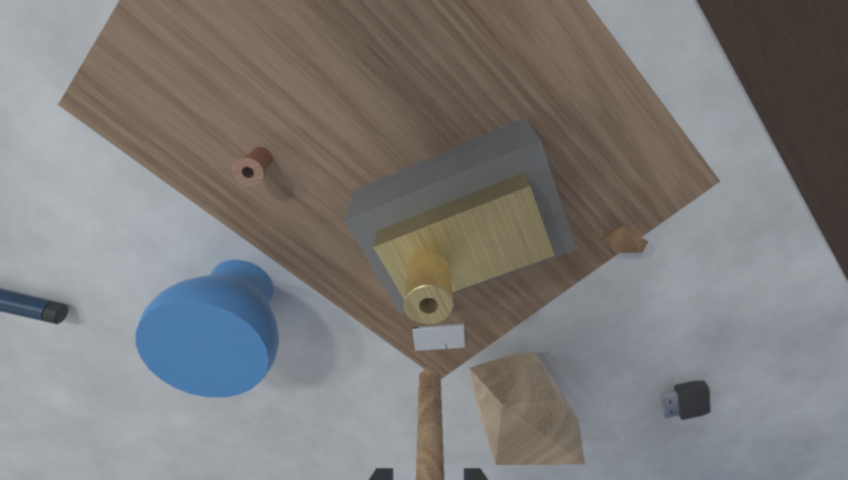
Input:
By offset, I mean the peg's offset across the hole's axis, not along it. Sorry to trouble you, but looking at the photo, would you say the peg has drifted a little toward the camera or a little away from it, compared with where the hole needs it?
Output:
away
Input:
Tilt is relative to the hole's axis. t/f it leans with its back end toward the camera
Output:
true
